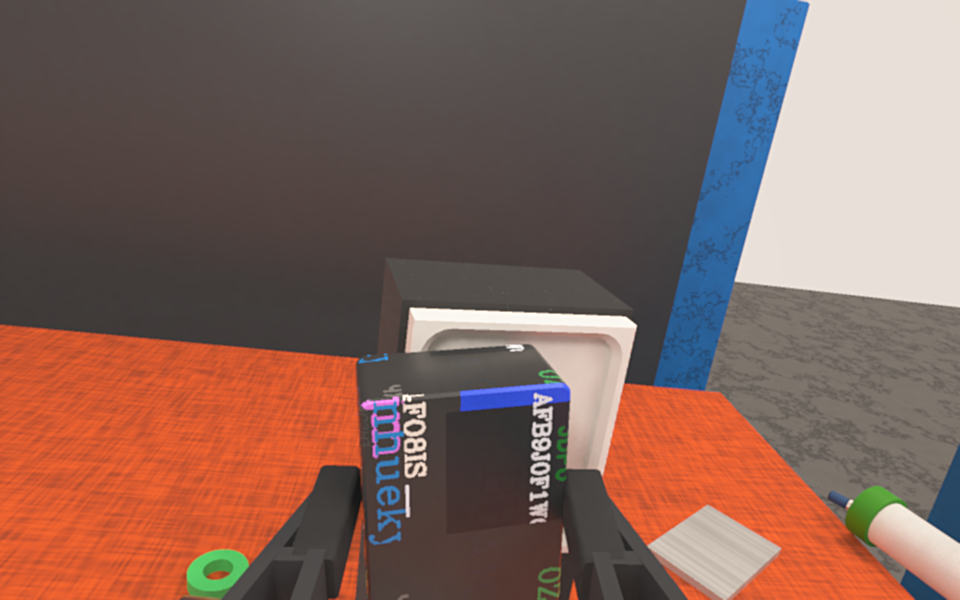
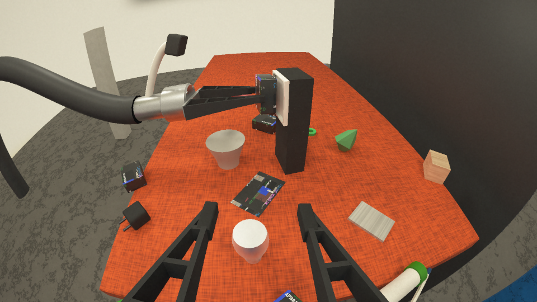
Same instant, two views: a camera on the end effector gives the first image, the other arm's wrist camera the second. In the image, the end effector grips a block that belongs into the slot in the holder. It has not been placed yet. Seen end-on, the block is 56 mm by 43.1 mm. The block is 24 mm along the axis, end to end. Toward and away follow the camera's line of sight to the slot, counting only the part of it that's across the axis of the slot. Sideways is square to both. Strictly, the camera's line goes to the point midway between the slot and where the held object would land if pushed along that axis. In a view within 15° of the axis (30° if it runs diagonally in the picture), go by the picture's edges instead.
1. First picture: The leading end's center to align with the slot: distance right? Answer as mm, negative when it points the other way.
14.7
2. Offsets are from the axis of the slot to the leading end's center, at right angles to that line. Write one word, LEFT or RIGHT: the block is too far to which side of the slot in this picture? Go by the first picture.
LEFT
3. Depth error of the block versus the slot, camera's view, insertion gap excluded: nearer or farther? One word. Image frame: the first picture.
nearer
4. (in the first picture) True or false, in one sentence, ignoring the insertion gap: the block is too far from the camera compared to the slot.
False, it is not too far from the camera.
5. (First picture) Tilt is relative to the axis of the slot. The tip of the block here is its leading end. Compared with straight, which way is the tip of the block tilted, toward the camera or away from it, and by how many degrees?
Away from the camera, 4°
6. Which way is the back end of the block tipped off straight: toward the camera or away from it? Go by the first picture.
The back end is tipped toward the camera.
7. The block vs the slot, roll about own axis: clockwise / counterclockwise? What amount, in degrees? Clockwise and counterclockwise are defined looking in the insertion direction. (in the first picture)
Counterclockwise, 6°
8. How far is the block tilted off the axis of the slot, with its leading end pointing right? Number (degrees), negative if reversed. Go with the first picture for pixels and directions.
0
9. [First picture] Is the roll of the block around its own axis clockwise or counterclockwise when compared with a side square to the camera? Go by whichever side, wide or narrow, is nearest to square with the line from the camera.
Clockwise
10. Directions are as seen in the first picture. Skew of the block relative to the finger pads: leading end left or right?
Left
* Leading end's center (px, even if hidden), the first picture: [448, 454]
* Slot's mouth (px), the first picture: [510, 448]
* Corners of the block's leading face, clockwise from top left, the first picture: [357, 357], [533, 345], [526, 537], [367, 559]
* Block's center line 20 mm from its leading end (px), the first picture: [464, 502]
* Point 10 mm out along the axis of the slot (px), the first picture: [522, 471]
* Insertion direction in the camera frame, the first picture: [-0.25, -0.33, 0.91]
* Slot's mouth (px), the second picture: [277, 97]
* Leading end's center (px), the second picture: [272, 93]
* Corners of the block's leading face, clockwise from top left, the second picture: [269, 74], [276, 78], [275, 113], [269, 105]
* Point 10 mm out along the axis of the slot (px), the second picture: [271, 97]
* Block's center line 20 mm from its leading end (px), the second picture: [260, 93]
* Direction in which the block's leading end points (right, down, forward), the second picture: [0.98, -0.10, 0.20]
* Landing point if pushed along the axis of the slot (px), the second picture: [274, 92]
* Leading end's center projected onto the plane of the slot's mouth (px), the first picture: [446, 447]
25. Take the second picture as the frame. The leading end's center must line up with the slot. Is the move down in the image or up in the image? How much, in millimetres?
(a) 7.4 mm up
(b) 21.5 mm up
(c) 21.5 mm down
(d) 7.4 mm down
d
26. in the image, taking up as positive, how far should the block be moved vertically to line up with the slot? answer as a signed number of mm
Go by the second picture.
-7.4 mm
